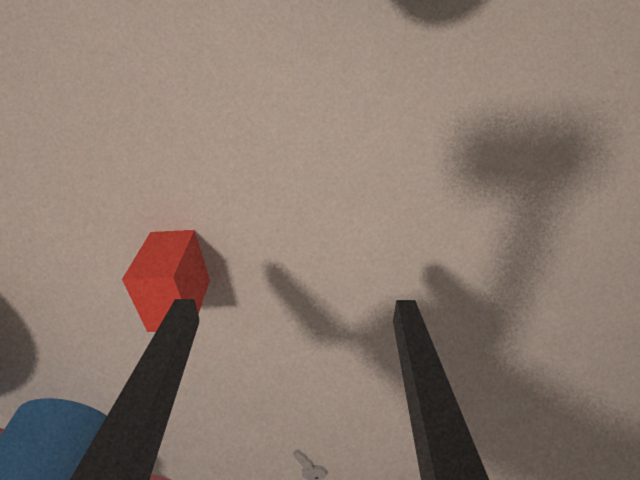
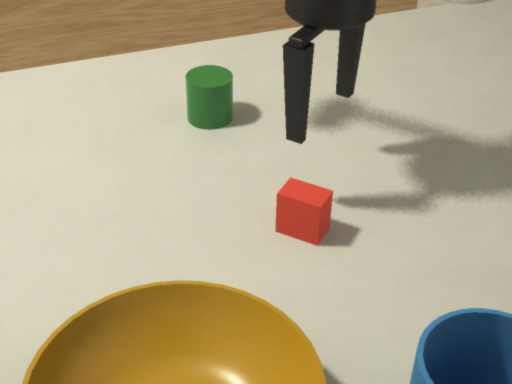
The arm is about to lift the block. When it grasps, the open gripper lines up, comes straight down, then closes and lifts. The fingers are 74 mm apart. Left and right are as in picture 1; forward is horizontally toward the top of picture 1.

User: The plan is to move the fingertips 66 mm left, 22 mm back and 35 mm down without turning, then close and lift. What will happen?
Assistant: It's held firmly, and lifts cleanly.

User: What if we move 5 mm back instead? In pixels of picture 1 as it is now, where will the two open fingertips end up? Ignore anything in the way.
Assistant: (199, 318) and (393, 319)

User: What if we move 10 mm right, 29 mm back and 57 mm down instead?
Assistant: (252, 268) and (391, 268)

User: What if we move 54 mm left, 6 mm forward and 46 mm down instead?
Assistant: (103, 226) and (263, 226)
